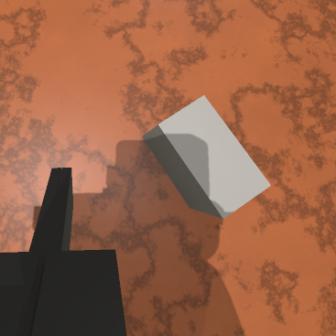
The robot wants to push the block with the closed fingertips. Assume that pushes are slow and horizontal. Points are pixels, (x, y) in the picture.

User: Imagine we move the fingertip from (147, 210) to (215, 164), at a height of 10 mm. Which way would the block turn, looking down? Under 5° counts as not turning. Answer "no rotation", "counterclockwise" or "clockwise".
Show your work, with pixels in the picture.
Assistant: In the picture, it goes mostly right.
The center of mass is at (196, 157). Projected to the push's height, it's at (187, 158).
The push's line passes below the center of mass.
Pushing right, below the center of mass, turns it counterclockwise.
Answer: counterclockwise
